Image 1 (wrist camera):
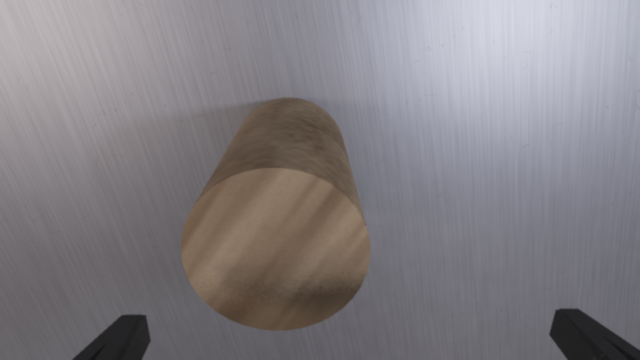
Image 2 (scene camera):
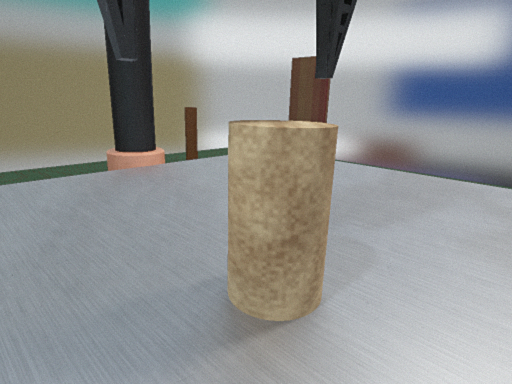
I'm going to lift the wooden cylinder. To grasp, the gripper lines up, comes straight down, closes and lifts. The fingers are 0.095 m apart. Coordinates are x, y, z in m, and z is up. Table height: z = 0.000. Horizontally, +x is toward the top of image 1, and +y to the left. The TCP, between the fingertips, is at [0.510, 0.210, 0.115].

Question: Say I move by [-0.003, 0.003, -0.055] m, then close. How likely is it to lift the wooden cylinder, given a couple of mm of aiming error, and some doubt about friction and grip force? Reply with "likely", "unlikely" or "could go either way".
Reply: likely

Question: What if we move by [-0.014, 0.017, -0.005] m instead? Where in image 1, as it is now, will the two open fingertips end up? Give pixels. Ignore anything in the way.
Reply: [96, 356] and [465, 350]

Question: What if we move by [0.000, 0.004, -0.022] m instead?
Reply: [162, 273] and [496, 269]

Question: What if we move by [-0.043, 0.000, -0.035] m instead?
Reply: [202, 355] and [473, 350]

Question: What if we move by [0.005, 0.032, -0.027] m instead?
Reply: [66, 247] and [396, 244]
